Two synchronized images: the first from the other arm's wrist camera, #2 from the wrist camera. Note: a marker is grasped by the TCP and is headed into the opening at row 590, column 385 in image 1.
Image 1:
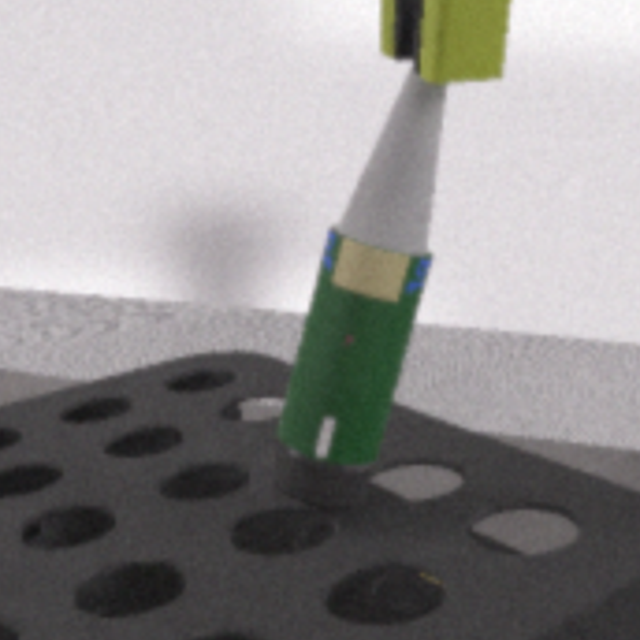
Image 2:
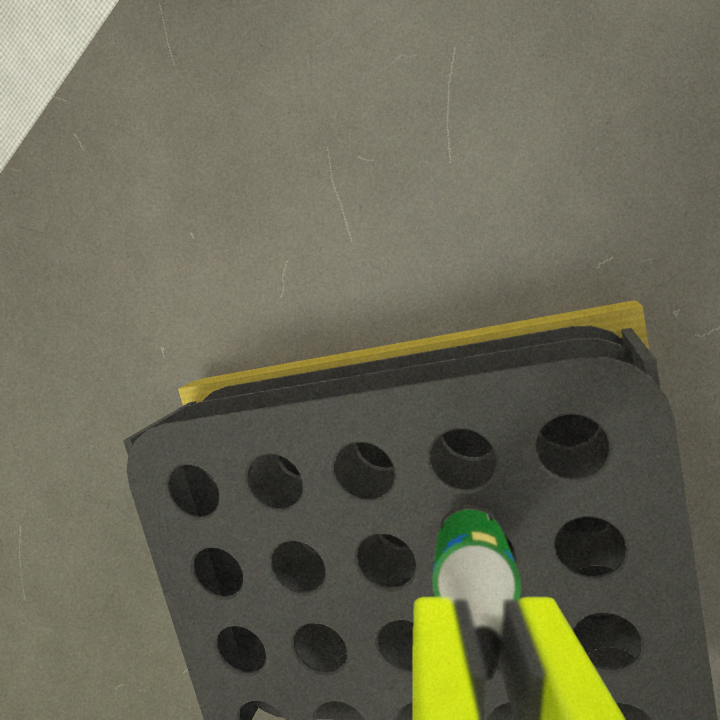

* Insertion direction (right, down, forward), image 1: [0.05, 0.95, 0.31]
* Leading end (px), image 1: [316, 487]
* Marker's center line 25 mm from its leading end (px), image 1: [350, 357]
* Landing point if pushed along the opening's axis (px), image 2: [471, 528]
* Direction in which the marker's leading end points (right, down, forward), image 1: [-0.28, 0.93, 0.24]
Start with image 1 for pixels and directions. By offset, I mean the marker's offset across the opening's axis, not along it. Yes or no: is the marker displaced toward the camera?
No
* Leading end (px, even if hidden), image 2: [470, 536]
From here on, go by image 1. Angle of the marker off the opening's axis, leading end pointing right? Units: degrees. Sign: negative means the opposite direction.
-19
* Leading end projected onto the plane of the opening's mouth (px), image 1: [318, 510]
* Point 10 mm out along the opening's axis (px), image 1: [379, 533]
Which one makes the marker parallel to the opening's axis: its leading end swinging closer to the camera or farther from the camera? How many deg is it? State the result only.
0 degrees
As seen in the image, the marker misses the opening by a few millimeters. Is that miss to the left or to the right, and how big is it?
To the left, 10 mm
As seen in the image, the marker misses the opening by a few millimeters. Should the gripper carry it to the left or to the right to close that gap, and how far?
To the right, 10 mm
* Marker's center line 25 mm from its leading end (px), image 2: [472, 558]
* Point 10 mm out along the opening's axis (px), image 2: [593, 568]
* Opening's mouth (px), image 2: [590, 548]
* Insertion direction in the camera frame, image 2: [0.26, -0.24, 0.93]
